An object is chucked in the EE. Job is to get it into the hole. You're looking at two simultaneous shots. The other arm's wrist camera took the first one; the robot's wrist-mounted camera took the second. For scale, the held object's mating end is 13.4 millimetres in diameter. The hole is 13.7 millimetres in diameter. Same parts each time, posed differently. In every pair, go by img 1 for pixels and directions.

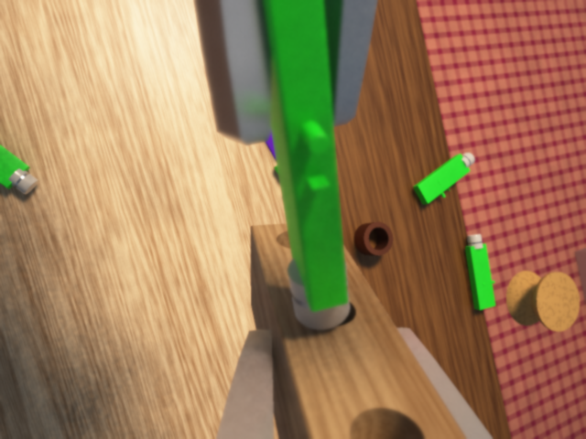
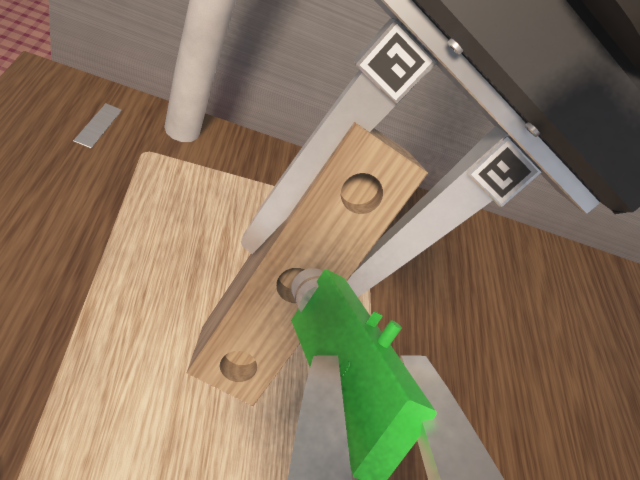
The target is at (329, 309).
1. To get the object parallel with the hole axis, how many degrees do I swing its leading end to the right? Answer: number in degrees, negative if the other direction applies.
-8
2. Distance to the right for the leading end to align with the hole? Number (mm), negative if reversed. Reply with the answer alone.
2
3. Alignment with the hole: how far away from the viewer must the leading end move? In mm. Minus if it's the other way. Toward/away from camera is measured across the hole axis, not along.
5
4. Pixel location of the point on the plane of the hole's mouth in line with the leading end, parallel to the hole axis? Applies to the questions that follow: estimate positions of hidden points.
(321, 320)
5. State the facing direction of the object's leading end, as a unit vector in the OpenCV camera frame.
[0.13, 0.82, 0.55]

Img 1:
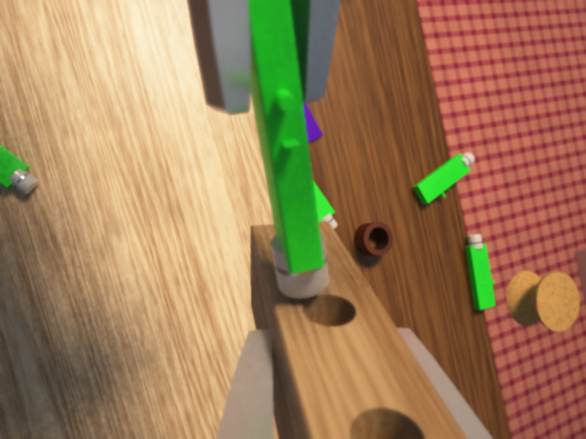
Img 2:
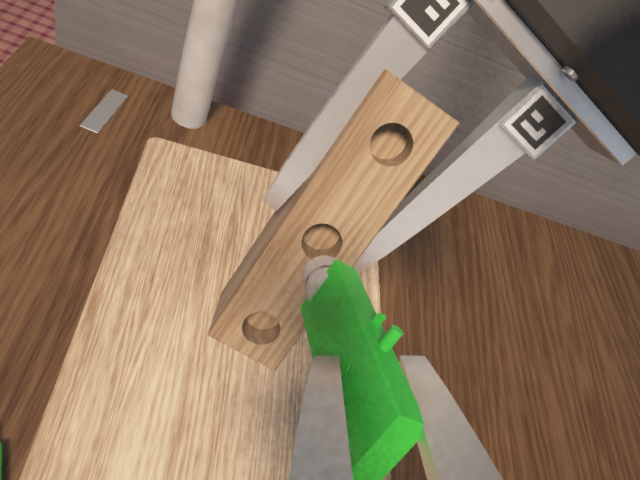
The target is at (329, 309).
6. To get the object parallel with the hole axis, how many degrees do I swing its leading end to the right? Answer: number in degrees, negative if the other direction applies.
-10
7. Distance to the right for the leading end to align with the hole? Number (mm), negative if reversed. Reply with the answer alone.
7
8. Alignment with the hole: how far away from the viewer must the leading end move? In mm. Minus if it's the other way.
-6
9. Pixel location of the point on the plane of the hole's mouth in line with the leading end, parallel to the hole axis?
(303, 294)
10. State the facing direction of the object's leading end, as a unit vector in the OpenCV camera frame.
[0.14, 0.88, 0.45]

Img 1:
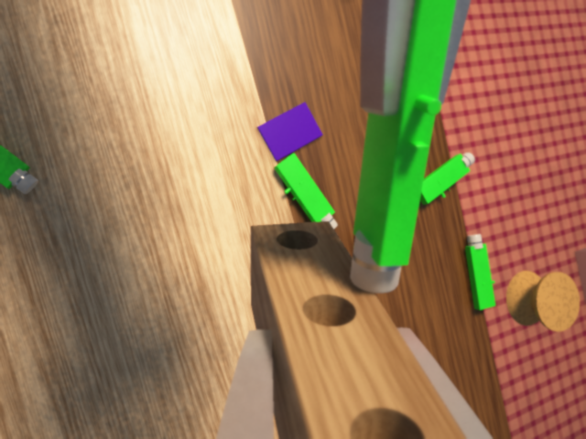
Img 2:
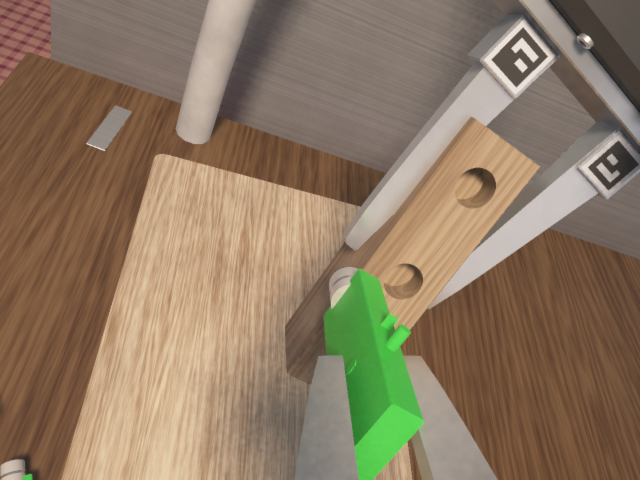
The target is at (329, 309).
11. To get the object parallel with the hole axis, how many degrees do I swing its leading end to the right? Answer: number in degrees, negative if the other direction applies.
1
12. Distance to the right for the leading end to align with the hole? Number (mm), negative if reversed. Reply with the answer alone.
-11
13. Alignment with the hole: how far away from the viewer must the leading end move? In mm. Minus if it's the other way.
-16
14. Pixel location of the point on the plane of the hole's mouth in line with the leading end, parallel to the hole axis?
(373, 282)
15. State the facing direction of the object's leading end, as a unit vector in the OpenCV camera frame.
[-0.07, 0.92, 0.39]
